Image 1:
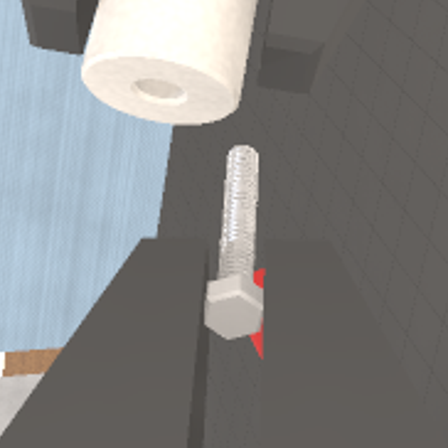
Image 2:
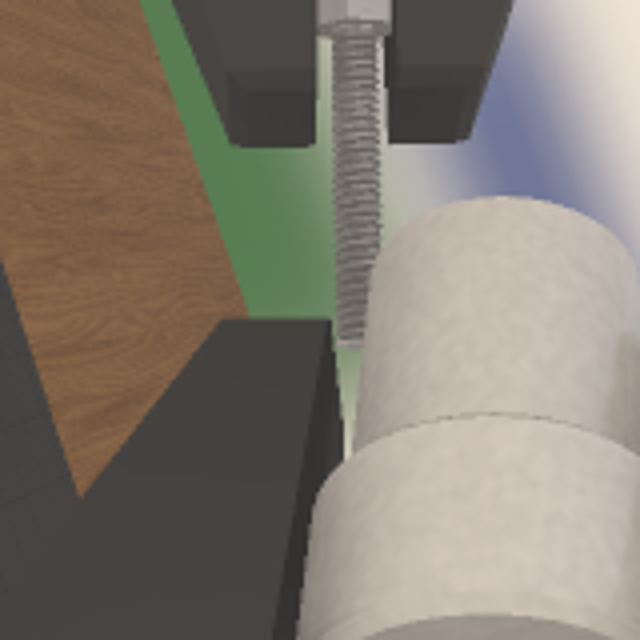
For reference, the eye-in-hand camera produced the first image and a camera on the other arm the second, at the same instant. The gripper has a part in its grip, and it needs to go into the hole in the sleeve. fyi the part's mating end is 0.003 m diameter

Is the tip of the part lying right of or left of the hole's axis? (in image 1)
Right
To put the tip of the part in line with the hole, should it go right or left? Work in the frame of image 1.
Left
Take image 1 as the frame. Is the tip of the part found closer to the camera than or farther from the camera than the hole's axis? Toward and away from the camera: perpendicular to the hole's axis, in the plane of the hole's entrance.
Farther
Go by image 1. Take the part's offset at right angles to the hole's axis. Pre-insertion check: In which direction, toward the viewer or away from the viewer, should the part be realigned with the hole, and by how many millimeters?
Toward the viewer, 7.3 mm
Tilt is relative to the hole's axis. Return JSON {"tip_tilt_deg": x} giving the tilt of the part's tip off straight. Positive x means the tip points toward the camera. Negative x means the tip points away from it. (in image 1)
{"tip_tilt_deg": -32}
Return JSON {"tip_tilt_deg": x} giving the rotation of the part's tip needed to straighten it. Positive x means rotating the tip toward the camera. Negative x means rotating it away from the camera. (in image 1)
{"tip_tilt_deg": 32}
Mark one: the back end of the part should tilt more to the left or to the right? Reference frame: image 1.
left
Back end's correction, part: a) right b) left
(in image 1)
b
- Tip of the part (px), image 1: x=243, y=156
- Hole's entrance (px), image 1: x=159, y=92
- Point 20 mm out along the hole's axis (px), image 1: x=109, y=316
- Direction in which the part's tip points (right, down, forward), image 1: [0.00, -0.43, 0.90]
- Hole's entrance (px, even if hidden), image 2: x=505, y=283
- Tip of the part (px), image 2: x=359, y=346
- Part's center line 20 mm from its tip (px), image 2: x=354, y=14
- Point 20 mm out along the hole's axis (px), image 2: x=512, y=36
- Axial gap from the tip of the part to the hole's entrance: 1.7 mm
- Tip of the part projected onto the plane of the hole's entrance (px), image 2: x=357, y=371
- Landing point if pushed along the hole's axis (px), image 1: x=245, y=139
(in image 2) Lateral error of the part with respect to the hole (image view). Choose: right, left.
Left
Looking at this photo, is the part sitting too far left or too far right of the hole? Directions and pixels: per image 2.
It's sitting too far left.
